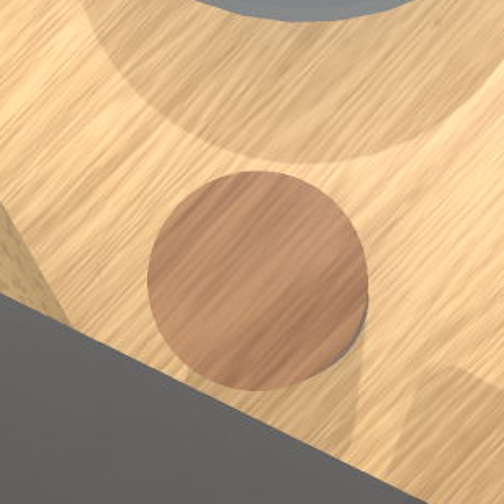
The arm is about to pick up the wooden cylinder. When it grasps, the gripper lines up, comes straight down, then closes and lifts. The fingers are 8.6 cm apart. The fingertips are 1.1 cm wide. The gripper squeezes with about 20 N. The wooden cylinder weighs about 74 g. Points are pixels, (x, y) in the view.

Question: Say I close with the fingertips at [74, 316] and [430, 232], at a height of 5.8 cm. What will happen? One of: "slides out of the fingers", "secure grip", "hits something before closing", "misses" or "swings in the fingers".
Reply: secure grip
